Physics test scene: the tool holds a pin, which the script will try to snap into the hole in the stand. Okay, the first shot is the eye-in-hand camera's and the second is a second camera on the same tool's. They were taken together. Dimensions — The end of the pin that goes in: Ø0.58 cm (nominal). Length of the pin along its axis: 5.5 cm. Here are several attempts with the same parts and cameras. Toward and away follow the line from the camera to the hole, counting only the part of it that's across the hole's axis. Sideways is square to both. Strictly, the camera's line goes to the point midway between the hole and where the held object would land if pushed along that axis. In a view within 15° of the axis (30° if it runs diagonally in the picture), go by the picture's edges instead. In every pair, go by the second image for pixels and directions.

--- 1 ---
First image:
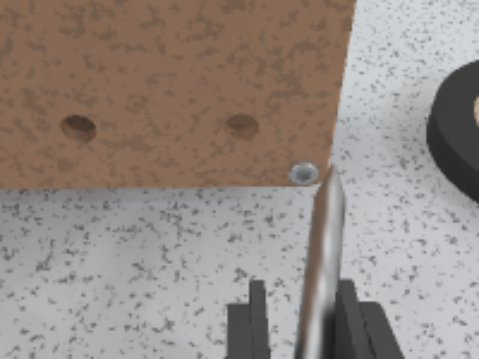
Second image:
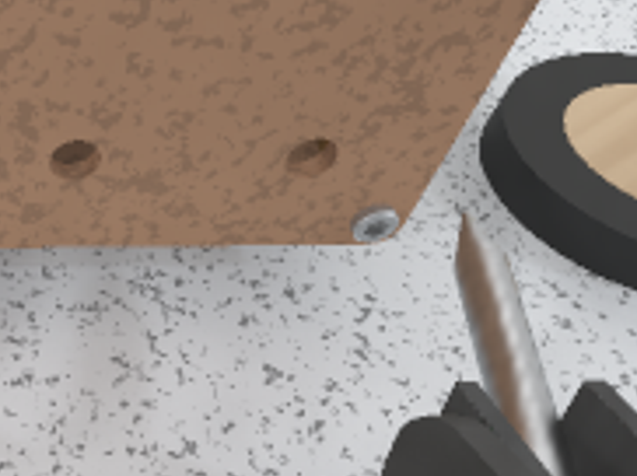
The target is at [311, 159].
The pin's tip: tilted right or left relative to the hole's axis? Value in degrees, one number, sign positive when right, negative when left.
9

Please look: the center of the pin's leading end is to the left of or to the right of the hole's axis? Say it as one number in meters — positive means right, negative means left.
0.013

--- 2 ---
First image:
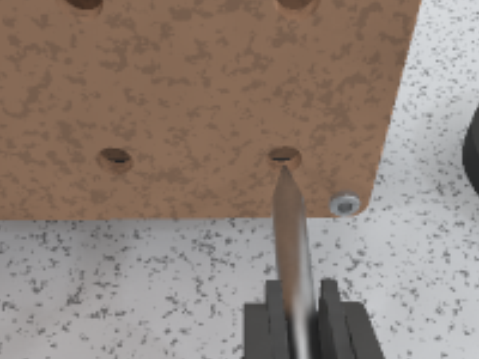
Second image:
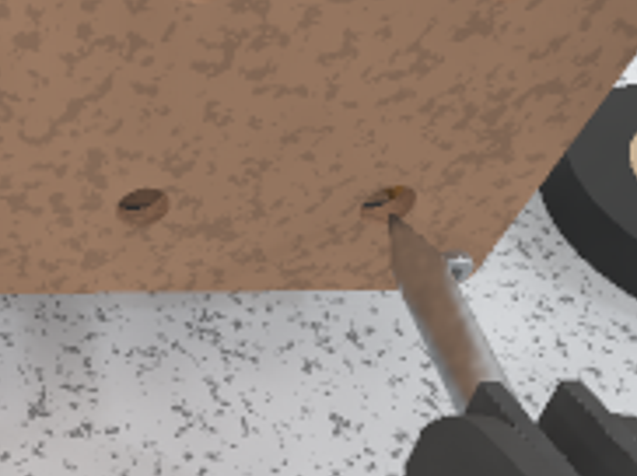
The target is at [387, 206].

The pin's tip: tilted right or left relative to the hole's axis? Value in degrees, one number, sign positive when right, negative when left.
0

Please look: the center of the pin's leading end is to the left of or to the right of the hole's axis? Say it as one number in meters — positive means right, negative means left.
0.000

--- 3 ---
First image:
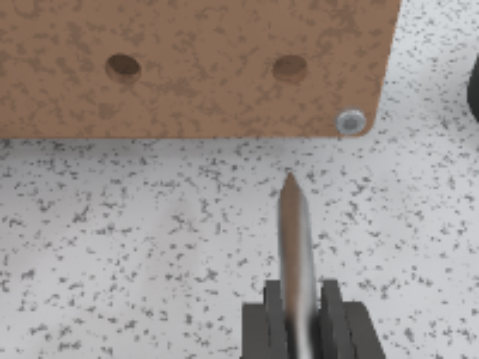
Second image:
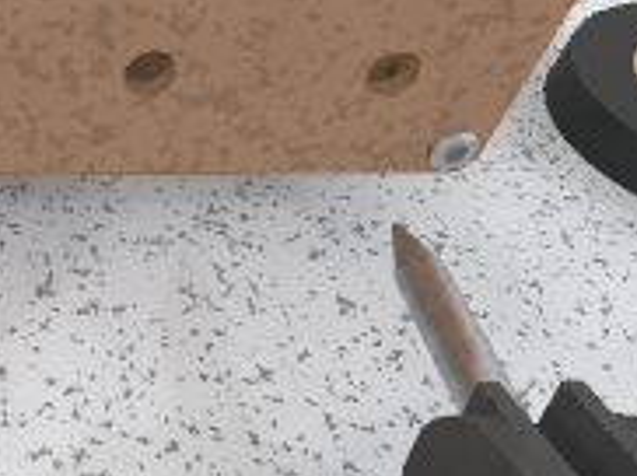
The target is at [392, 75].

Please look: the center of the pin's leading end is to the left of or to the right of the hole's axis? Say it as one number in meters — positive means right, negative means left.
-0.008
